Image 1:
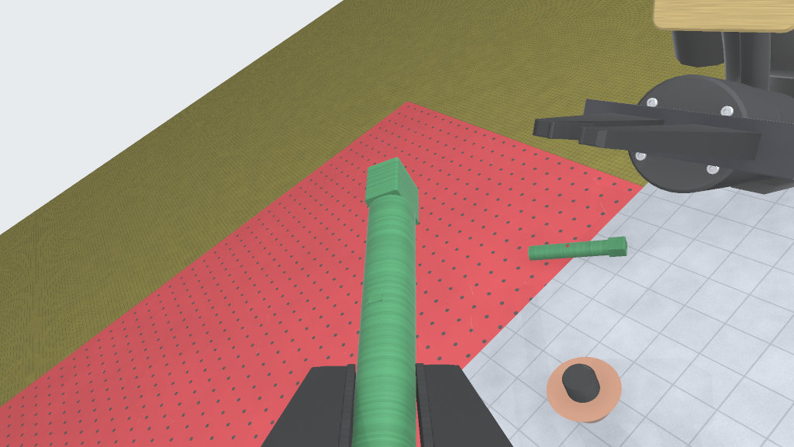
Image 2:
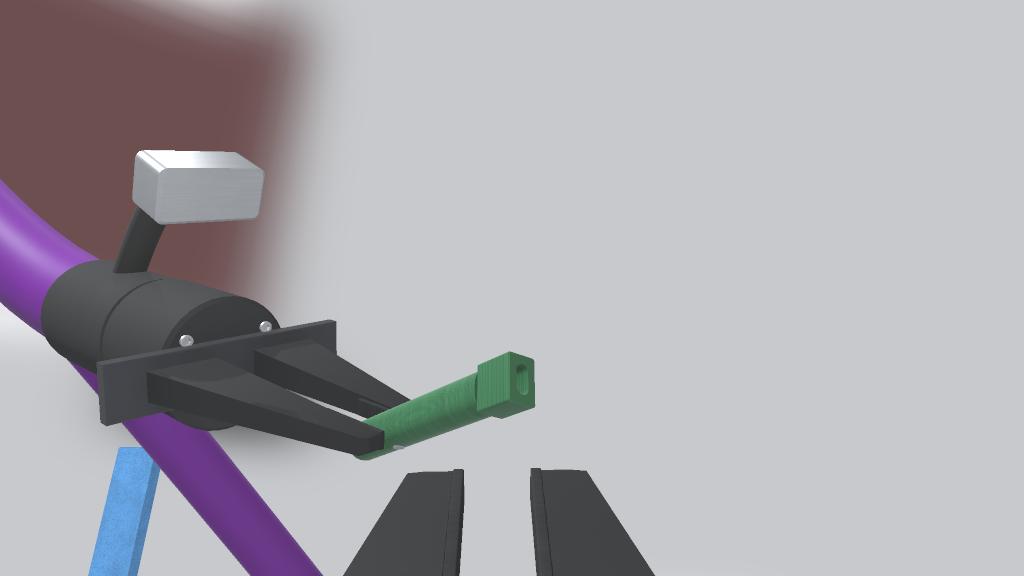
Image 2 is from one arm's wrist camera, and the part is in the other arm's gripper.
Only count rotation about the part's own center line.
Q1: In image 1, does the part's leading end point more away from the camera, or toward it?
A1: away
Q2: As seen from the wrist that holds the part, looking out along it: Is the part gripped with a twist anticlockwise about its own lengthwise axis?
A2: yes
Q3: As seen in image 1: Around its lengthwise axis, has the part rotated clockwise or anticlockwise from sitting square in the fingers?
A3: anticlockwise
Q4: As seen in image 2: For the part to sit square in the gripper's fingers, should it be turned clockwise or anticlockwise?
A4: anticlockwise
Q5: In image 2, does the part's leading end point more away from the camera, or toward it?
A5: toward
